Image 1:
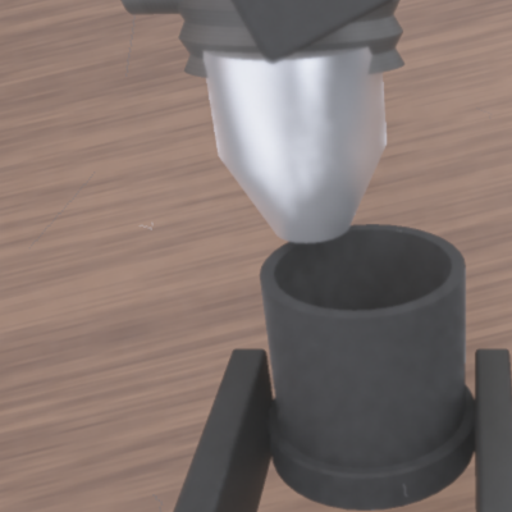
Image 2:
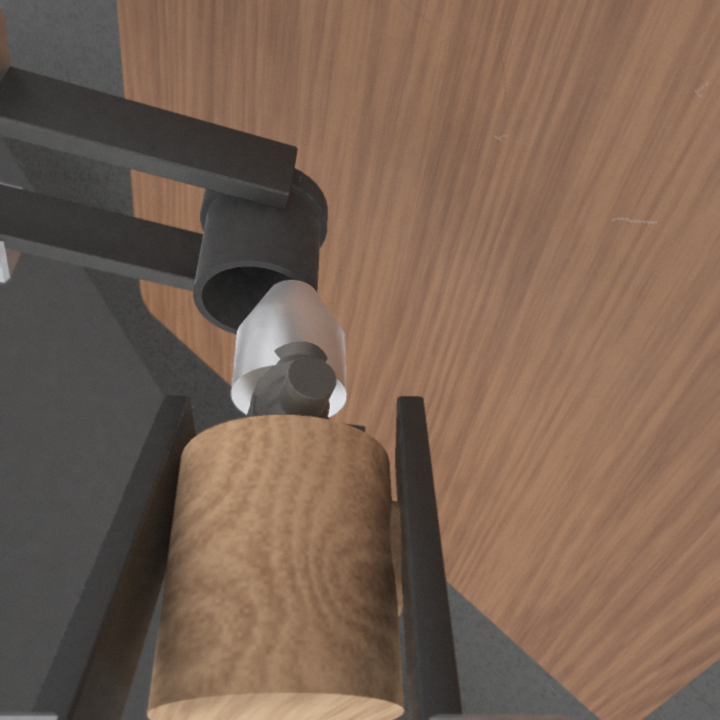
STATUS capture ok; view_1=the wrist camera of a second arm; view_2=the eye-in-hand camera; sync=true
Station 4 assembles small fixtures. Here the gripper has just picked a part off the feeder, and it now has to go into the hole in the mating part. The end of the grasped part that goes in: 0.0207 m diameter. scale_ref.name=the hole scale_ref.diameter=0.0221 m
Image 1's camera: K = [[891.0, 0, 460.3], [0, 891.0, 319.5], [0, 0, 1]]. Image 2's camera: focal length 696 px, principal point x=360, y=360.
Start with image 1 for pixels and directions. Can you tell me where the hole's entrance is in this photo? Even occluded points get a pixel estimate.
x=363, y=266
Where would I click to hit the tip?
x=312, y=227
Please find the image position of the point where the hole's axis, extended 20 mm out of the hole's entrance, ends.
x=353, y=109
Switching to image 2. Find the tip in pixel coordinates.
x=292, y=295
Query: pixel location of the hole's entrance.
x=255, y=302
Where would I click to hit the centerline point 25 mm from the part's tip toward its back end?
x=289, y=402
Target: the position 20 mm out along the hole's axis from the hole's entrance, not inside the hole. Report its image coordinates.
x=246, y=383
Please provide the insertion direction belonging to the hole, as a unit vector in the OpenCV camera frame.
[0.00, -0.83, 0.56]
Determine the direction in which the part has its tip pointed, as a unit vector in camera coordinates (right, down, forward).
[-0.03, -0.82, 0.57]
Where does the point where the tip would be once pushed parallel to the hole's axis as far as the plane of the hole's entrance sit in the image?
x=293, y=287
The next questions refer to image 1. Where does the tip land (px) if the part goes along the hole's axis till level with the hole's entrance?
x=314, y=244
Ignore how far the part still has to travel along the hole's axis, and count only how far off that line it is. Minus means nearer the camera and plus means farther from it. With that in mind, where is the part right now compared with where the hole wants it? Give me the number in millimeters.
+7.5 mm
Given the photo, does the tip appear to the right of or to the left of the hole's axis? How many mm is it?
6.1 mm left
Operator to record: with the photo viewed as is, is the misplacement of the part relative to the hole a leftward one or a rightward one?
Leftward
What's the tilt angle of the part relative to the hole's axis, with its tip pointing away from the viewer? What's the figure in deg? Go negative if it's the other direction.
-1.8
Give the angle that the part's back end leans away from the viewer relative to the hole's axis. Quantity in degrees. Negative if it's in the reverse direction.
1.8
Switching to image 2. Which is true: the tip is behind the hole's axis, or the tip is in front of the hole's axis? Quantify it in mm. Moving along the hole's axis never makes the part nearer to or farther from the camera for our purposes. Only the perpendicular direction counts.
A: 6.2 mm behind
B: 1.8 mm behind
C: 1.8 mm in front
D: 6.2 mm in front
D
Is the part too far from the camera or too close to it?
Too close to the camera, by 6.2 mm.
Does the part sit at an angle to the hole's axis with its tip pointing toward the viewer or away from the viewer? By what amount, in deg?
1.0° away
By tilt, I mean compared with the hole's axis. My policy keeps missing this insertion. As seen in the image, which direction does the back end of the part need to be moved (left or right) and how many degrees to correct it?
Left, 1.7 degrees
